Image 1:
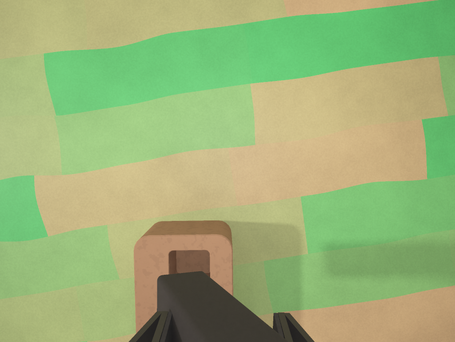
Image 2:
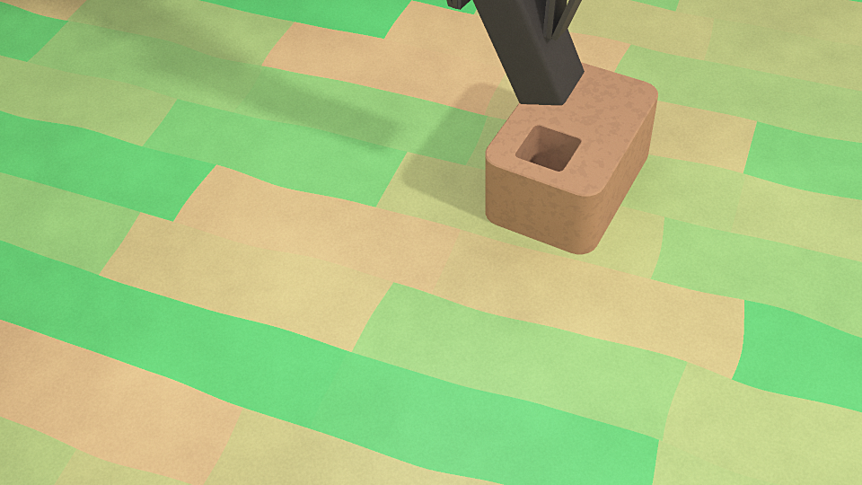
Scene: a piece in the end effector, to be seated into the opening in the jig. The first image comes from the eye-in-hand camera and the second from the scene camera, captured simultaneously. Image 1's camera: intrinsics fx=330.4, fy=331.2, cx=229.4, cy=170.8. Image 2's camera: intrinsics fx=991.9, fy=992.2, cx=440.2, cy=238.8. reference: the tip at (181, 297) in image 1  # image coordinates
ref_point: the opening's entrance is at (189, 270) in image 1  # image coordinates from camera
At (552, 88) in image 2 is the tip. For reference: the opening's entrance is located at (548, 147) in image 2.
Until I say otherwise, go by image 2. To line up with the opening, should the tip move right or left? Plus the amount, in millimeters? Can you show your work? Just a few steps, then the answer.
Tip at (552, 88), opening at (548, 147)
Gap along the axis ≈ 24.5 mm
Pushed straight in, it lands at (548, 147)
Its miss has a component of 0.4 px right
Scale that way ≈ 3.16 px/mm
Offset = 0.4 / 3.16 = 0.1 mm
Answer: 0.1 mm left

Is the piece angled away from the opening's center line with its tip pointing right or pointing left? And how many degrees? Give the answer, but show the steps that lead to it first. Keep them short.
Tip at (552, 88)
30 mm back along its center line: (517, 6)
If it were straight, that would be at (557, 5)
The difference has a component of 39.6 px left
At about 3.6 px/mm, that's 39.6 / 3.6 = 11.0 mm
Its rear end leans asin(11.0 / 30) = 22° that way, so its tip points right
Answer: 22° right

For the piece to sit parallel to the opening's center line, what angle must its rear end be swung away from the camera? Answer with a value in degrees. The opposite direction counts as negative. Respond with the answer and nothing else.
-3
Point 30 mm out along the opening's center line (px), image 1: (179, 304)
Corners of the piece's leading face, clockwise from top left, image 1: (158, 276), (202, 272), (202, 316), (158, 323)
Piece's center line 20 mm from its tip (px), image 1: (198, 319)
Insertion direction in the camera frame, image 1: [-0.01, -0.06, 1.00]
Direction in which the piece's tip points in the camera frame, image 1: [-0.37, 0.04, 0.93]
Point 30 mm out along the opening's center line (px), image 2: (552, 73)
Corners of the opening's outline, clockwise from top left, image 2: (535, 123), (582, 139), (561, 172), (513, 155)
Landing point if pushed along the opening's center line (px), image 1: (189, 270)
